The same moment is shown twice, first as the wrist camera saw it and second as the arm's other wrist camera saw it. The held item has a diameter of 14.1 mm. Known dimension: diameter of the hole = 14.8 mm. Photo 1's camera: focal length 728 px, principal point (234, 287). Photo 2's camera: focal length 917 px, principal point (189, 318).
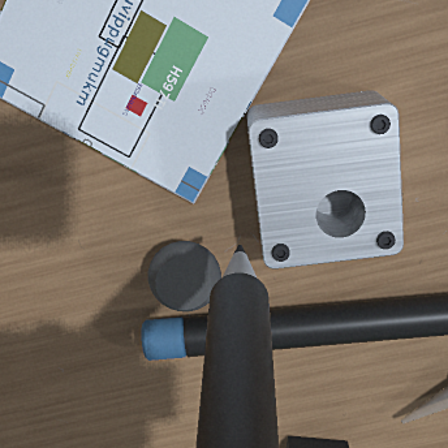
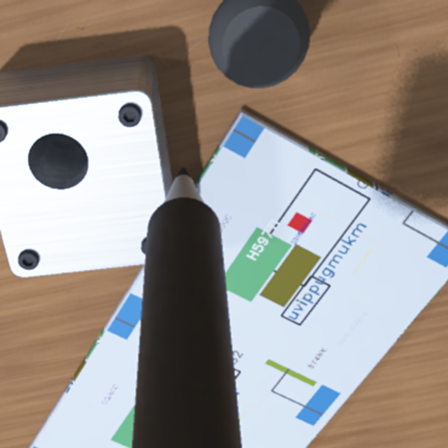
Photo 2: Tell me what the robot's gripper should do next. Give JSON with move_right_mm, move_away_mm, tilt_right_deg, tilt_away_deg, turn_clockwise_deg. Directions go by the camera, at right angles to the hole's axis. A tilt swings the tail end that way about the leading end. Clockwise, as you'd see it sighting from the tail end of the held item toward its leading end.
{"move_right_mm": -28.5, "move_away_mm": 10.2, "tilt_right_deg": 0, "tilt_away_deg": 3, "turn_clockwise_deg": 0}

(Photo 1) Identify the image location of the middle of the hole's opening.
(340, 214)

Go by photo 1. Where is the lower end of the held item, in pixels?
(239, 247)

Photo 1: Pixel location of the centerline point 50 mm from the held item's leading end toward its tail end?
(238, 336)

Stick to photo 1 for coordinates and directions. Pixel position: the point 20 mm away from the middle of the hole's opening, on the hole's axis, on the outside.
(350, 235)

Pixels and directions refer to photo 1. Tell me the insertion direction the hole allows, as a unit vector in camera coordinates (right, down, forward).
[0.00, -0.39, 0.92]

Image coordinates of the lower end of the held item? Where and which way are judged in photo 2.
(183, 170)

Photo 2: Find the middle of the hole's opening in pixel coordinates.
(58, 161)

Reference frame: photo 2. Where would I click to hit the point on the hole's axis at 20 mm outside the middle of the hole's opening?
(47, 198)

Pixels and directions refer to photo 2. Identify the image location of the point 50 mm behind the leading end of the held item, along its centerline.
(184, 274)

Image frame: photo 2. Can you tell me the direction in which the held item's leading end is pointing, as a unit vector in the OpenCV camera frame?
[-0.01, -0.50, 0.87]

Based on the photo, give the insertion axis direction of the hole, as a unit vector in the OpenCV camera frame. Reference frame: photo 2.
[0.00, -0.55, 0.84]

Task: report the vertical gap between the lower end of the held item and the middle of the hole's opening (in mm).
15.6 mm

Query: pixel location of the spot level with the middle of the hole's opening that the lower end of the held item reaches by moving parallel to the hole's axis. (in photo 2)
(183, 143)

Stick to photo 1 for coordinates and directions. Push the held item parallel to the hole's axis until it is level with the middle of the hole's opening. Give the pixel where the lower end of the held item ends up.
(239, 229)

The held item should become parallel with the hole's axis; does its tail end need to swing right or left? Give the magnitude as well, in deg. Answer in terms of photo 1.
Right, 1°

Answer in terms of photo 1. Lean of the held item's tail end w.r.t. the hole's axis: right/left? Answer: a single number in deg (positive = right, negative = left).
-1

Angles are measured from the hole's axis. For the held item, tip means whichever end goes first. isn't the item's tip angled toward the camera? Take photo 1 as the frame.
yes

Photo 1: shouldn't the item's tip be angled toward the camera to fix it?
no
